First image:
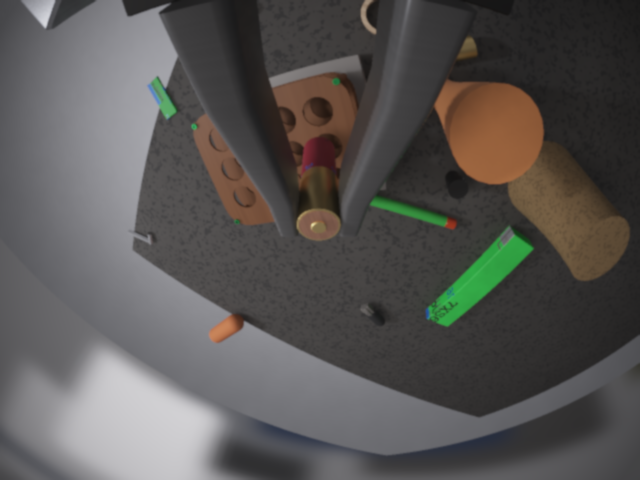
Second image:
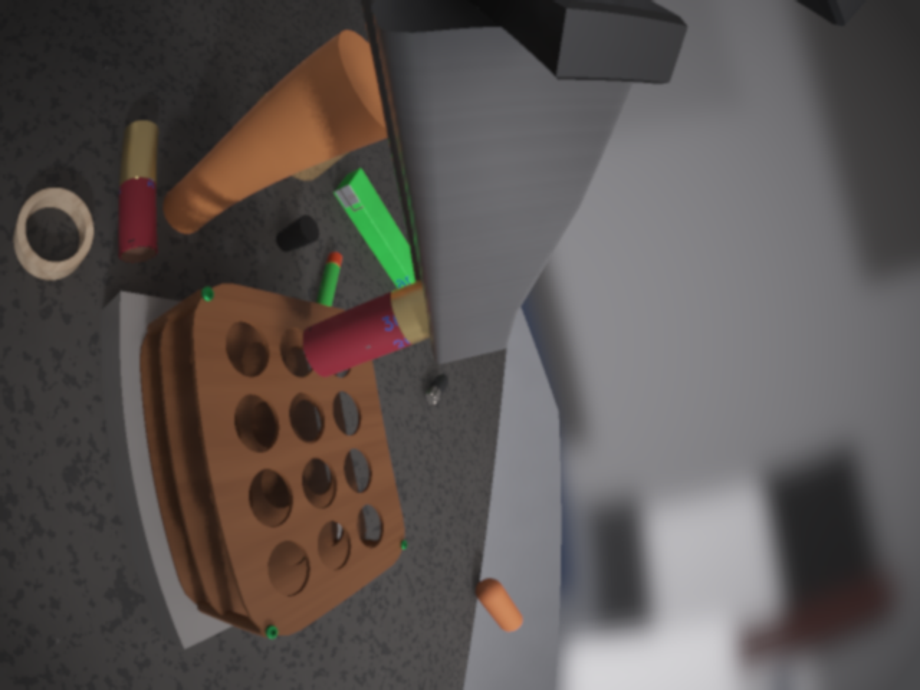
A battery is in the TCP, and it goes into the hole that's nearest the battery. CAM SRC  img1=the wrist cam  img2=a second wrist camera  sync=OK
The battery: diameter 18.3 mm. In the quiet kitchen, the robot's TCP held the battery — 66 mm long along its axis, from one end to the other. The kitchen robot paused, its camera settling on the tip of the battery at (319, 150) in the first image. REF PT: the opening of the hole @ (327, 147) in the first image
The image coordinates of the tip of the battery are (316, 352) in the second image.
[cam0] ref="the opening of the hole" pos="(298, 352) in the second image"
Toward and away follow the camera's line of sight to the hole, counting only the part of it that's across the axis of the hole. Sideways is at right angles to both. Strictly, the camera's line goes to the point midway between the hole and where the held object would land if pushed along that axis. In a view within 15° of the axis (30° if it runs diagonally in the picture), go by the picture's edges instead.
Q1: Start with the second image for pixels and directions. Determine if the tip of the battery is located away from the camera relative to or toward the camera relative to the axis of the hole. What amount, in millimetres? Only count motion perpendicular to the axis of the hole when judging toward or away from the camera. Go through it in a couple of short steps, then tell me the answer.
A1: The second image: tip at (316, 352), hole at (298, 352)
The first image: tip at (319, 150), hole at (327, 147)
Let g be the gap along the axis, d the offset away from the second image's camera, and s the offset downward in the second image
s ≈ 1.9 mm
In the second image it looks 6.2 mm out along the axis: 0.74 g + 0.67 d - 0.01 s = 6.2
In the first image it looks -3.9 mm across the axis (right is positive): 0.8 d - 0.6 s = -3.9
Solving: g = 11.5 mm, d = -3.4 mm
Answer: Toward, 3.4 mm

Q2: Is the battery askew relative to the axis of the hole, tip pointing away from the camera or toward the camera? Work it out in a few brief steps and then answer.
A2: If it were straight, the battery would be seen about 50° from end-on
It's seen about 63° from end-on
Its rear end leans 63 - 50 = 13° away from the camera, so its tip points toward the camera
Answer: Toward

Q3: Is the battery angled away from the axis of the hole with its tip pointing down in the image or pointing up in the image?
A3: Down

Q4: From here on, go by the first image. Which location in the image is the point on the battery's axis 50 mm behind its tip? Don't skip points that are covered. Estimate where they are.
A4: (318, 203)

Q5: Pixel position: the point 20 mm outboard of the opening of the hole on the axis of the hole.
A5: (322, 158)

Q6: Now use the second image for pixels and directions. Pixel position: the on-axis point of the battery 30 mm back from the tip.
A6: (394, 320)

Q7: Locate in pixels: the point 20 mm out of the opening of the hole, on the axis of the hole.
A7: (339, 339)

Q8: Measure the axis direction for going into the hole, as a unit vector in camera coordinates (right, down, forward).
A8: [-0.91, 0.23, 0.34]

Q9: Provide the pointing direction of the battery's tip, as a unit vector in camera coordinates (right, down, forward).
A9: [-0.93, 0.34, 0.13]

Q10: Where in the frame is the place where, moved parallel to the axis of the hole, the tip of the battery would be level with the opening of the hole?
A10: (293, 359)

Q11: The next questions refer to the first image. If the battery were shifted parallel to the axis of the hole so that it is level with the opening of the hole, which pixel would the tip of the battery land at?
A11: (322, 144)

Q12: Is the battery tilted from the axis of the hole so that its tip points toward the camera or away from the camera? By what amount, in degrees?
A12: Toward, 4°

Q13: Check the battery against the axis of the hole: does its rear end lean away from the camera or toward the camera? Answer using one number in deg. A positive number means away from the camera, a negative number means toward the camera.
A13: 4
